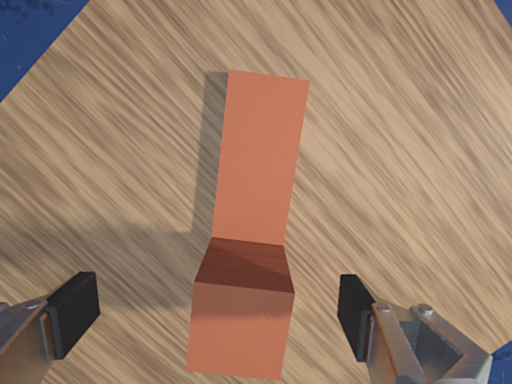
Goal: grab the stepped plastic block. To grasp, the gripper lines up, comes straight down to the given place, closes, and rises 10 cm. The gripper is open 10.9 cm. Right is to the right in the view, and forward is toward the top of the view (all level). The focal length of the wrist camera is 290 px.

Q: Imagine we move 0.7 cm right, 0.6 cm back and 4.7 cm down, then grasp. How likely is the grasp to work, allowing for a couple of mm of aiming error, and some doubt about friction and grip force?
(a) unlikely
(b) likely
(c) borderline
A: b

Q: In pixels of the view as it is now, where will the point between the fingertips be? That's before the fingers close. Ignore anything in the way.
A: [238, 260]

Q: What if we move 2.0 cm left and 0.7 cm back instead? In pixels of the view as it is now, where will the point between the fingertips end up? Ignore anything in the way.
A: [175, 309]

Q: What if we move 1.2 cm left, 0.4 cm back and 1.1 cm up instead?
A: [186, 317]

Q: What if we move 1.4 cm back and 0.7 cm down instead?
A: [220, 313]

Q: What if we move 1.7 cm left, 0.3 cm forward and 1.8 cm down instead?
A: [189, 270]

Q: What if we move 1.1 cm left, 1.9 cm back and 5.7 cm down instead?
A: [214, 272]

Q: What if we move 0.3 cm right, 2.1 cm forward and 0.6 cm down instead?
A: [225, 245]

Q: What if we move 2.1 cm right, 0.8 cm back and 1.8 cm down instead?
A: [264, 288]
